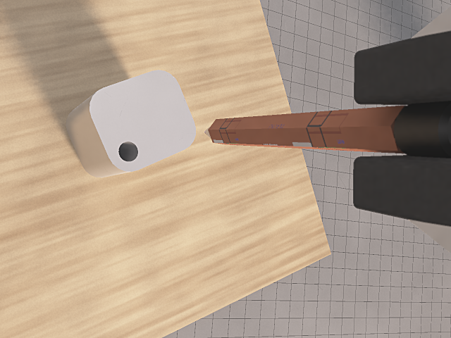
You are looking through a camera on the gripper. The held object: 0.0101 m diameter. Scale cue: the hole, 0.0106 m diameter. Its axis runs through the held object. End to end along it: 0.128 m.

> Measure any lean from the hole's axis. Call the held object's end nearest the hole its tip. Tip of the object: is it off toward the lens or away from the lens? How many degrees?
Away from the lens, 8.3°
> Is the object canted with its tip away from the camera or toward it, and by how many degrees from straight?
Tip away from the camera, 8.3°
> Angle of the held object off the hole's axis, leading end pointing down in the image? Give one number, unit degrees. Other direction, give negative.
-5.3
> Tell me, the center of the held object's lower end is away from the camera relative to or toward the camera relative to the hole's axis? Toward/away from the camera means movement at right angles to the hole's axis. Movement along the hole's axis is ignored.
Away
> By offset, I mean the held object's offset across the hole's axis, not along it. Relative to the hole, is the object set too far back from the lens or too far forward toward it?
Too far back from the lens, 6.1 mm.
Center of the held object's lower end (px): (205, 132)
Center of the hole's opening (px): (128, 151)
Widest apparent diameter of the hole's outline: 20 px
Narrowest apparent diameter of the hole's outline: 19 px
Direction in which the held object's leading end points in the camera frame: [-0.38, -0.06, 0.92]
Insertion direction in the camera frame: [-0.48, 0.07, 0.88]
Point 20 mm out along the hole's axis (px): (141, 147)
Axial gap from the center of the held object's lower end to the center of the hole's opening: 78.6 mm
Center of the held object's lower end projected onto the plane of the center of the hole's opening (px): (139, 151)
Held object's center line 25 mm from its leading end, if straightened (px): (236, 122)
